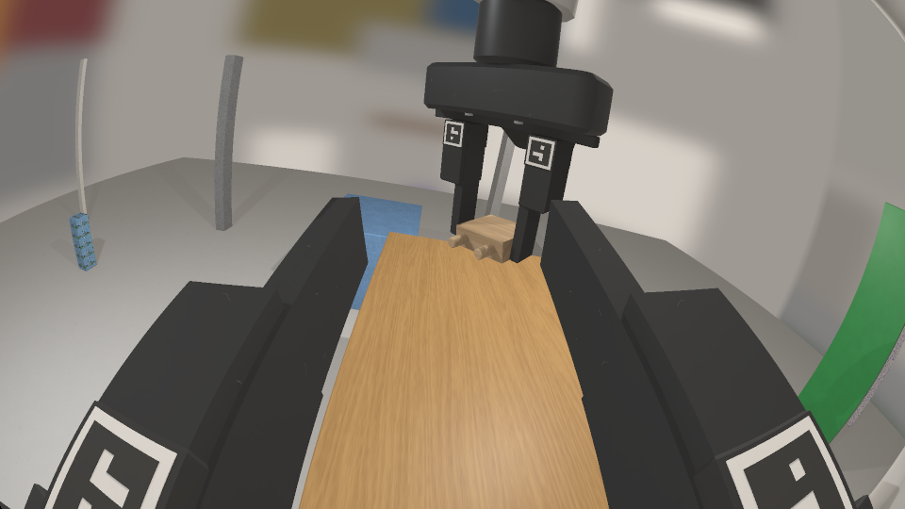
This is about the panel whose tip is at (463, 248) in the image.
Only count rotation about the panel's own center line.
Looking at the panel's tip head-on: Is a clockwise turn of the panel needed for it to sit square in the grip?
yes
